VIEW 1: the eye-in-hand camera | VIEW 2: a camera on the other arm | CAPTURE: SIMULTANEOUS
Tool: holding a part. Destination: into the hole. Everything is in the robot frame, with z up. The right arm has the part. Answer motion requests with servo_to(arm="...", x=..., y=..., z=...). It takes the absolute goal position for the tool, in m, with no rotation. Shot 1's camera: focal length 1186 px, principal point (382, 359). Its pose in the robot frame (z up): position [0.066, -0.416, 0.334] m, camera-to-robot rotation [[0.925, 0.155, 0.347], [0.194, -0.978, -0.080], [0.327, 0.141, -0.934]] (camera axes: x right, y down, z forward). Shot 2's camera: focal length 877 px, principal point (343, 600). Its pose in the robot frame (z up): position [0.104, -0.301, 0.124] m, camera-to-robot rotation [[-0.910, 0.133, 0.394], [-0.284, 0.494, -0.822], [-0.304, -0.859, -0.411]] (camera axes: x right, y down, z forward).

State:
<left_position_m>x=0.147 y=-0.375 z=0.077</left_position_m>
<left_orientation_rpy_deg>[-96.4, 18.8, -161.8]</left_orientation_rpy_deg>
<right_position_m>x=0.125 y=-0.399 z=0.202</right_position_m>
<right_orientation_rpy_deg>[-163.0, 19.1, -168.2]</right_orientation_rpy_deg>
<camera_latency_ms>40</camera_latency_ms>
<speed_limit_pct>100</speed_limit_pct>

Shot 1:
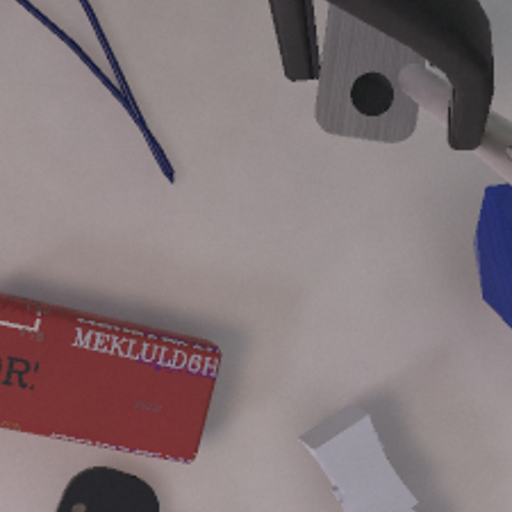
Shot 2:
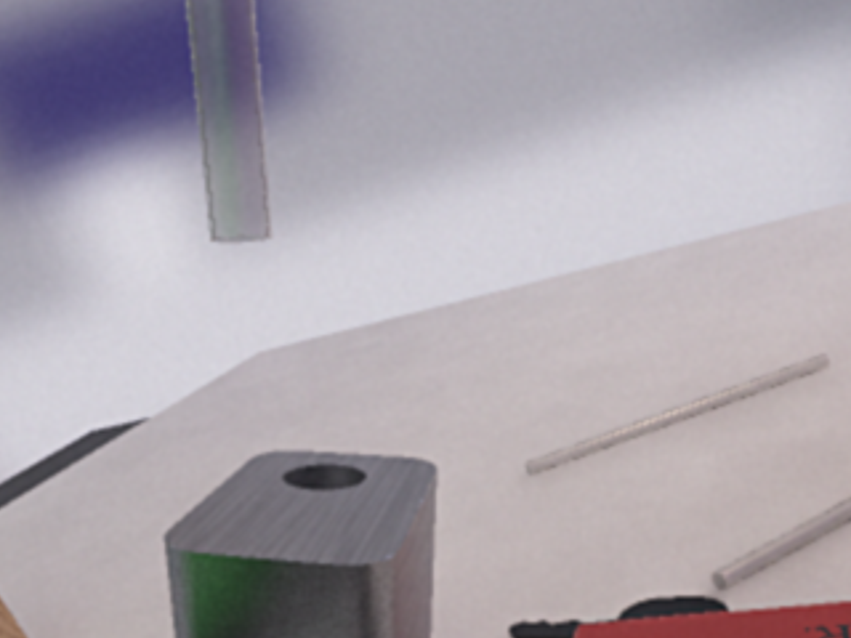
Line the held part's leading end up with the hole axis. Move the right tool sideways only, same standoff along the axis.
servo_to(arm="right", x=0.119, y=-0.402, z=0.200)
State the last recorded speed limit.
100%
